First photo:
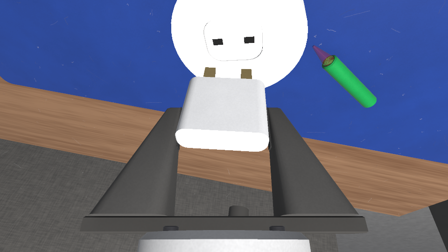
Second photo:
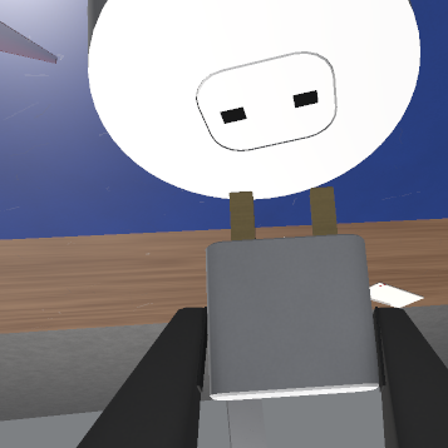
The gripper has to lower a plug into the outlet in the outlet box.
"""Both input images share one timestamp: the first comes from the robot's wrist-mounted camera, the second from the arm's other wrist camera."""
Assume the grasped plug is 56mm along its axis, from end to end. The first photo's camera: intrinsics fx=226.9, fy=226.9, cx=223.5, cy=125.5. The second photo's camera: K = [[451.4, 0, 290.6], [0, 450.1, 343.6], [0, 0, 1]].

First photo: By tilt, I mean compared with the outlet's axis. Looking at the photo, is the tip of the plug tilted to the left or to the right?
To the left.

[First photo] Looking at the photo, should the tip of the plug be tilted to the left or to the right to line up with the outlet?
To the right.

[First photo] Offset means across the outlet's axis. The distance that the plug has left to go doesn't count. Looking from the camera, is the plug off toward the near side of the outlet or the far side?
Far side

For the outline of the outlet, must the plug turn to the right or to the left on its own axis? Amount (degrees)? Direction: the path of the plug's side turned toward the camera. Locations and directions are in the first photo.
9 deg left

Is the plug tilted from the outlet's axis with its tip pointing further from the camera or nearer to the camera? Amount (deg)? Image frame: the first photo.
5 deg further

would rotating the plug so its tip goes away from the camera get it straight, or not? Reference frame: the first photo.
no
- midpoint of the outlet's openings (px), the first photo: (233, 41)
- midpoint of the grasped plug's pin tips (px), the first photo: (228, 70)
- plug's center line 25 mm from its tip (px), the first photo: (225, 97)
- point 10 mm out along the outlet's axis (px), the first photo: (231, 49)
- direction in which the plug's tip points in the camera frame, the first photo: [0.07, -0.74, 0.67]
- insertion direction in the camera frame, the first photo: [0.13, -0.78, 0.61]
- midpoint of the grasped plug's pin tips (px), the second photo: (281, 192)
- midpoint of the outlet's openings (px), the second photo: (269, 107)
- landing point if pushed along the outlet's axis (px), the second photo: (268, 103)
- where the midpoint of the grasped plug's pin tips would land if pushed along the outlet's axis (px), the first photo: (233, 42)
